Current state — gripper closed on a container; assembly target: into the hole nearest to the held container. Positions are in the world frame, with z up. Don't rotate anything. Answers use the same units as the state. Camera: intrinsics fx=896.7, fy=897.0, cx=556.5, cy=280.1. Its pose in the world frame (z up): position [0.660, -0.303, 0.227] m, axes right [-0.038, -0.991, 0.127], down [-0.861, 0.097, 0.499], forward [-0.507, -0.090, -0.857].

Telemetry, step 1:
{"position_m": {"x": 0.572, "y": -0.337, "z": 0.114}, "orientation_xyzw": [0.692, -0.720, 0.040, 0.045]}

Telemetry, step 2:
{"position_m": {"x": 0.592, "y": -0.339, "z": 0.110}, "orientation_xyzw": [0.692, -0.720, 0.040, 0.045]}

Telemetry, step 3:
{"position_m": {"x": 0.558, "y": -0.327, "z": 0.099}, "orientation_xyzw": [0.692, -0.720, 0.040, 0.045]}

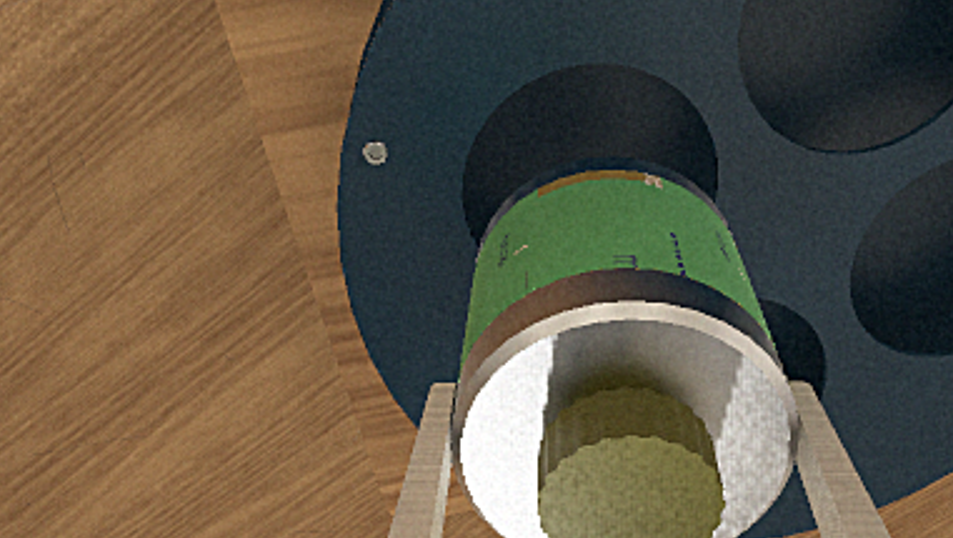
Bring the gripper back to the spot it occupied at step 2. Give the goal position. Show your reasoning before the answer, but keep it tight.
Now at {"x": 0.558, "y": -0.327, "z": 0.099}
Move by {"x": 0.034, "y": -0.012, "z": 0.011}
x: 0.558 + 0.034 = 0.592
y: -0.327 - 0.012 = -0.339
z: 0.099 + 0.011 = 0.110
Answer: {"x": 0.592, "y": -0.339, "z": 0.110}

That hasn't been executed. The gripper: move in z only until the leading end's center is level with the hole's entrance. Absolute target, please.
{"x": 0.558, "y": -0.327, "z": 0.077}

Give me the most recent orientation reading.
[0.692, -0.720, 0.040, 0.045]
